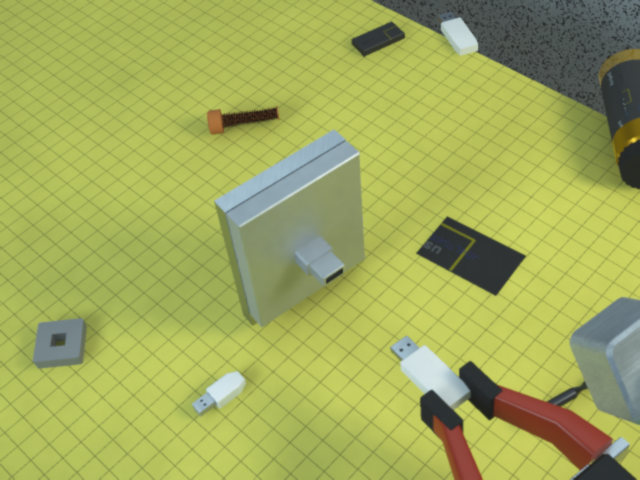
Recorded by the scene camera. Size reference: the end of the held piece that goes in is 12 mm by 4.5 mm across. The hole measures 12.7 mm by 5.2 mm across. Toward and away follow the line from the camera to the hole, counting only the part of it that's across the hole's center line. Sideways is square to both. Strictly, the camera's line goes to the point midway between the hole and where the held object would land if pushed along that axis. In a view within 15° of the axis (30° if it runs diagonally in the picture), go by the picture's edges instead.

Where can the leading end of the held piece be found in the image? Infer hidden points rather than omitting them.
[398, 343]

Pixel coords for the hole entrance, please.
[334, 275]

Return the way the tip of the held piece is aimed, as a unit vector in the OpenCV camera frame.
[-0.59, -0.56, 0.58]

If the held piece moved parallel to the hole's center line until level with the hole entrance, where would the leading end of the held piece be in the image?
[332, 276]

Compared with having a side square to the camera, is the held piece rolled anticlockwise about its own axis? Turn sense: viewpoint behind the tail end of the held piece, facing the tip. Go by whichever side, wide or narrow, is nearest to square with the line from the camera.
no

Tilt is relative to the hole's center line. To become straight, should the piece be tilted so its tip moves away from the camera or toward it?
It should be tilted so its tip moves toward the camera.

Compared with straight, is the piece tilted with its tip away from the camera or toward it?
It's tilted with its tip away from the camera.
